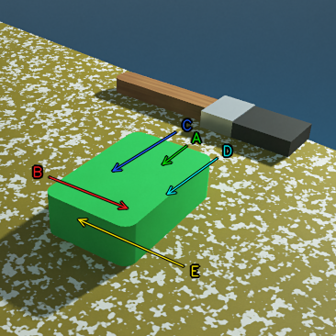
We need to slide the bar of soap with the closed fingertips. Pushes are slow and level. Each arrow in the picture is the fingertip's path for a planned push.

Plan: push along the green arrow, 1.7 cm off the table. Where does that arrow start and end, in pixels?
From (186, 145) to (163, 164)

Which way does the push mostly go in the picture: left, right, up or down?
left

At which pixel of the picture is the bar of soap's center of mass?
(132, 193)

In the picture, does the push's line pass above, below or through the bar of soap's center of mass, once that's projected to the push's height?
Through it

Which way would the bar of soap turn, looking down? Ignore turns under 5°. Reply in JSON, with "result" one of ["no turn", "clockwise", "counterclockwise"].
{"result": "no turn"}
